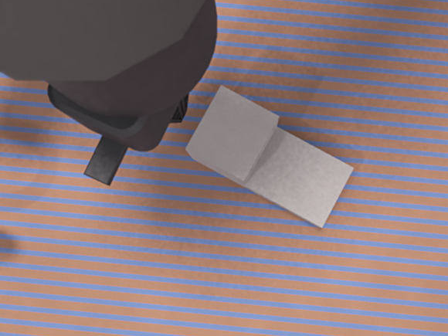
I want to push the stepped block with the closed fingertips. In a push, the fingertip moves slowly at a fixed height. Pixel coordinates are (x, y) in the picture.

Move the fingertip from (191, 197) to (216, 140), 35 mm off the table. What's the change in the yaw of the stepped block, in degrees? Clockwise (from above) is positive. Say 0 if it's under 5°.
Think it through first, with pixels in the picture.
In the picture, it goes mostly up.
The center of mass is at (253, 151).
The push's line passes left of the center of mass.
Pushing up, left of the center of mass, turns it clockwise.
Answer: 19
